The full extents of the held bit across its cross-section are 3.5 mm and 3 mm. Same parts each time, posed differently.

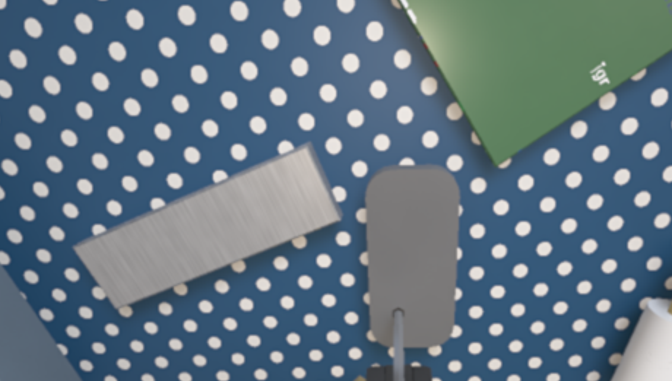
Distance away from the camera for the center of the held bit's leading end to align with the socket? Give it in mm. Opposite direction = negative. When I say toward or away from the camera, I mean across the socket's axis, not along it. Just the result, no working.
0.0
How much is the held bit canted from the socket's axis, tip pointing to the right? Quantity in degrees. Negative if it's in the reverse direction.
0
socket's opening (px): (398, 313)

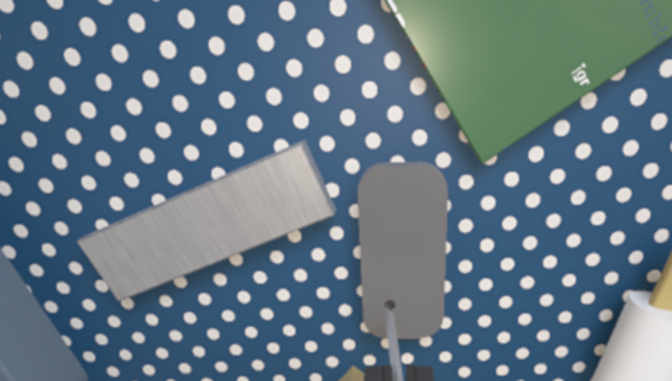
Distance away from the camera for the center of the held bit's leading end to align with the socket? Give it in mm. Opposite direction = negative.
0.1
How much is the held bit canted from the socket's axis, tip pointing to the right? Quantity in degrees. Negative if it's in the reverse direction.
-4
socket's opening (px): (390, 305)

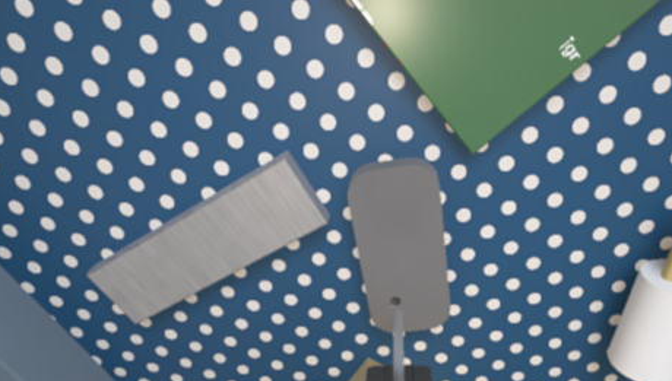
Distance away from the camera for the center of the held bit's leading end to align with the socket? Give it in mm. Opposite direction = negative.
0.7
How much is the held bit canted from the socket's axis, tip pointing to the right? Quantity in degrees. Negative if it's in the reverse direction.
0
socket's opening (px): (395, 302)

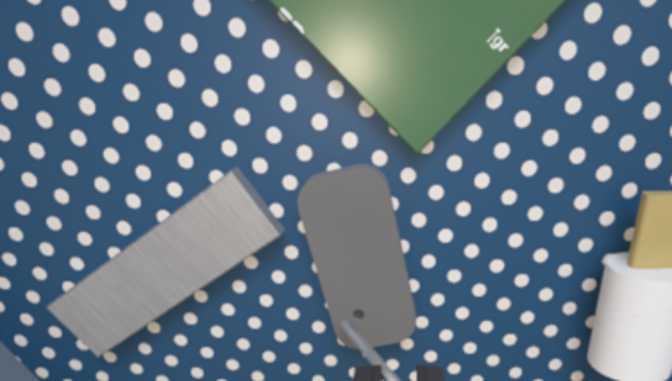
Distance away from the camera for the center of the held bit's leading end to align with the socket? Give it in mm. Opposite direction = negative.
-2.2
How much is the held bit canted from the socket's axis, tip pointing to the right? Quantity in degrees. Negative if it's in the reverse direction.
-22
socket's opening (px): (358, 315)

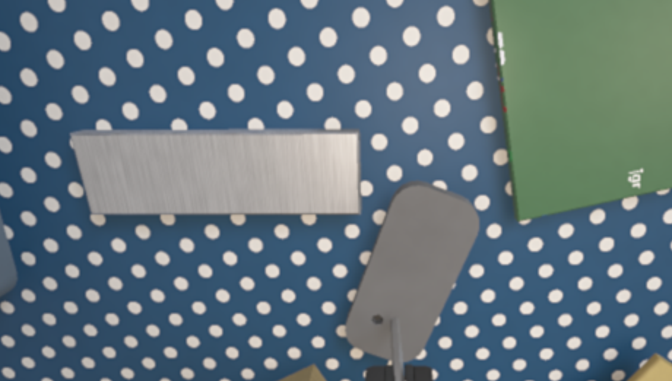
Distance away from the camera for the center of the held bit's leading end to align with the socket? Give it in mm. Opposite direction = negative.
0.3
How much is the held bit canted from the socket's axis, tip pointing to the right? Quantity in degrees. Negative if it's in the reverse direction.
-1
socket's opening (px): (377, 320)
